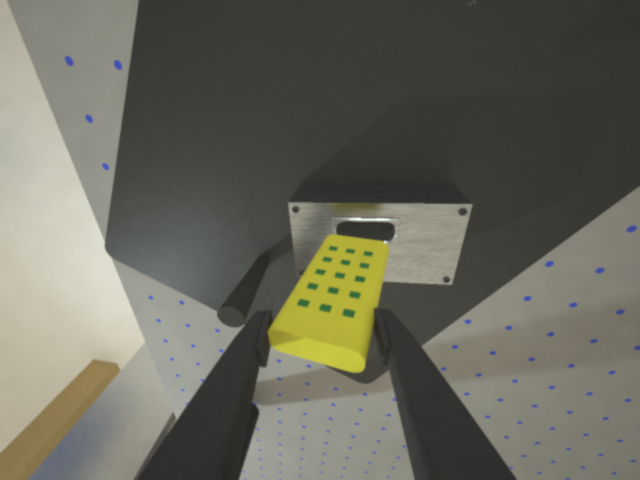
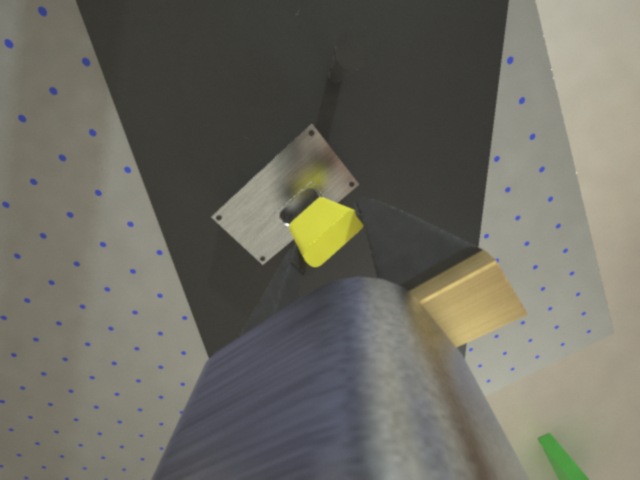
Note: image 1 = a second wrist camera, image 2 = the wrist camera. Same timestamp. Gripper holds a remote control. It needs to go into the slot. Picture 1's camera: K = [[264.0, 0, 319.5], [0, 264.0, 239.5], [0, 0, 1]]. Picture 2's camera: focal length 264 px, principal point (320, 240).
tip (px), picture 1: (356, 246)
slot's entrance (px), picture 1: (365, 232)
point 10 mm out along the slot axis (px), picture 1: (365, 238)
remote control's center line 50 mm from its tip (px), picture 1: (335, 297)
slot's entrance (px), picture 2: (299, 206)
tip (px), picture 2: (309, 216)
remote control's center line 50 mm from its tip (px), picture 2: (321, 227)
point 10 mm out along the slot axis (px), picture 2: (299, 209)
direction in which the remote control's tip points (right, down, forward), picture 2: [-0.22, -0.24, 0.95]
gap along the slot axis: 31.4 mm
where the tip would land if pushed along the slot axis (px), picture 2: (307, 207)
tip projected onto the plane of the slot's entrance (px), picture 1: (357, 225)
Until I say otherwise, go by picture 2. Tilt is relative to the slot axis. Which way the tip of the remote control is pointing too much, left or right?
It points too much to the left.
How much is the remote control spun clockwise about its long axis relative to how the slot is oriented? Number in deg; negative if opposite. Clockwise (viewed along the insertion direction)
0.9
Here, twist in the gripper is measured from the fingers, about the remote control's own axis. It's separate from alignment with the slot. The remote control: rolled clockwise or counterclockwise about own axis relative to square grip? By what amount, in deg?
counterclockwise, 0.2 deg
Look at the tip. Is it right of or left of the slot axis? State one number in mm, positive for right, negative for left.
8.5
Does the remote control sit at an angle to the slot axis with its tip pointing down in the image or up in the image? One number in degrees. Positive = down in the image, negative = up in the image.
7.4
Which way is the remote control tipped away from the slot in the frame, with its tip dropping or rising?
dropping
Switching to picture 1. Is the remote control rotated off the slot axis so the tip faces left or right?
right
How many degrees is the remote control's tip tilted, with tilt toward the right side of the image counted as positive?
10.8°
